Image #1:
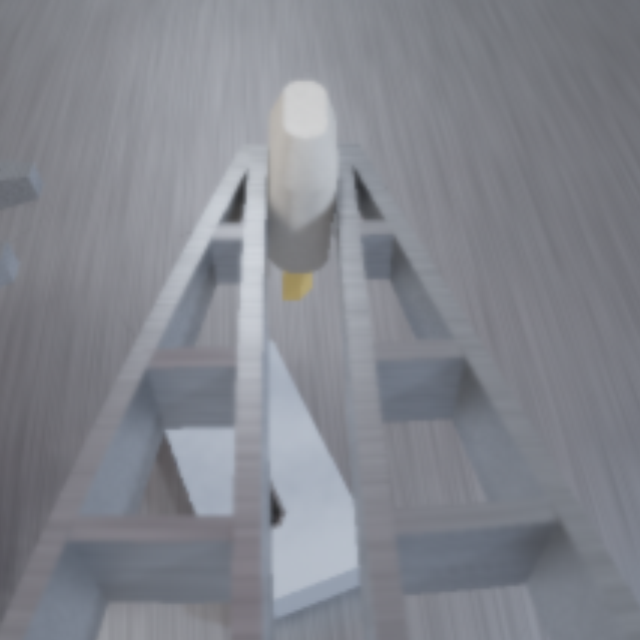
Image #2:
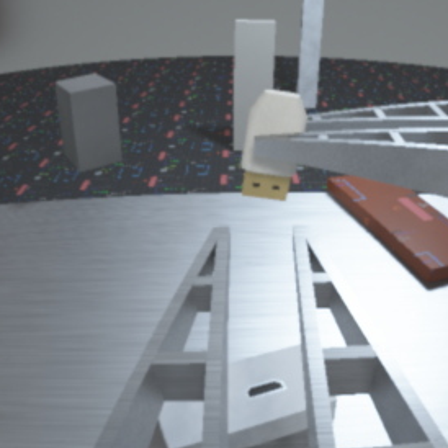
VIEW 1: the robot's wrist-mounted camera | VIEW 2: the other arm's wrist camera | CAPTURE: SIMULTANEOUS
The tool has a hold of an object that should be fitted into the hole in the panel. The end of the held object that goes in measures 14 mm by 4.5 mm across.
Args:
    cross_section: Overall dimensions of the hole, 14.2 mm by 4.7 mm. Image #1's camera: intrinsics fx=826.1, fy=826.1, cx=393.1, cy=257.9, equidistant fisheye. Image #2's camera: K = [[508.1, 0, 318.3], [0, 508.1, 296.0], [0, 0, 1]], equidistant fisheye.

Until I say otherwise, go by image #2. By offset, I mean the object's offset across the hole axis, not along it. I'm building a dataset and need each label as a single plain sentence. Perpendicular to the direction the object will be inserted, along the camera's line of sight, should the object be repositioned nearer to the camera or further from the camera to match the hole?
It should be repositioned nearer to the camera.
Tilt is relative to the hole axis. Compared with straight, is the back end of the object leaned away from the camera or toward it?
Away from the camera
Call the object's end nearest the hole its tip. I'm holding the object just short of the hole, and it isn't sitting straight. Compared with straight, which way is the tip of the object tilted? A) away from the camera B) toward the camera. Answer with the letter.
B
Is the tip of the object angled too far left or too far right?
Too far left
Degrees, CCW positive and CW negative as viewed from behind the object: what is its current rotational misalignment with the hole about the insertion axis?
-21°
